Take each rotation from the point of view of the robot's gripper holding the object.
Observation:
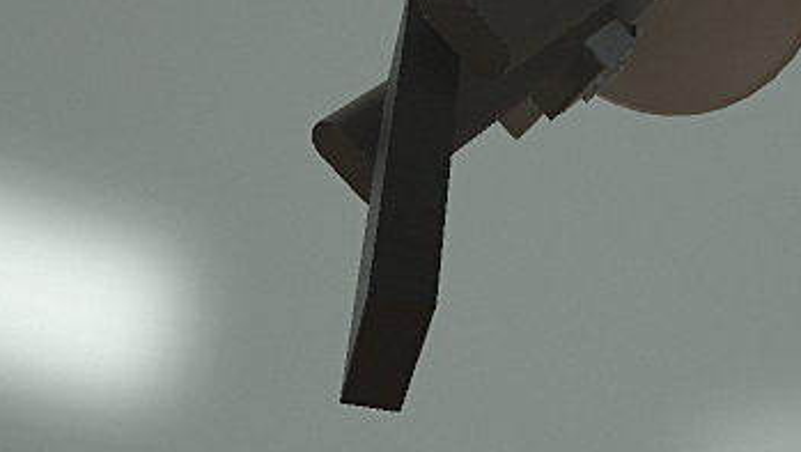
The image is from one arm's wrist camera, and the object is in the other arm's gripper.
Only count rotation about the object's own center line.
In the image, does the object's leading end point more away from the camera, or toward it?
toward

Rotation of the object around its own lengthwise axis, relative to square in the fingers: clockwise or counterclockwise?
clockwise
